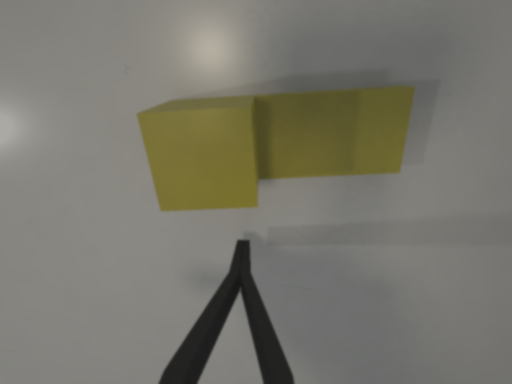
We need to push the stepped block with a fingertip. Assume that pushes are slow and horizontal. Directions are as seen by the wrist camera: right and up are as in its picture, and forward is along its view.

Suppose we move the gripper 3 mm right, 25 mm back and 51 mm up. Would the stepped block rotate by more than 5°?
No.
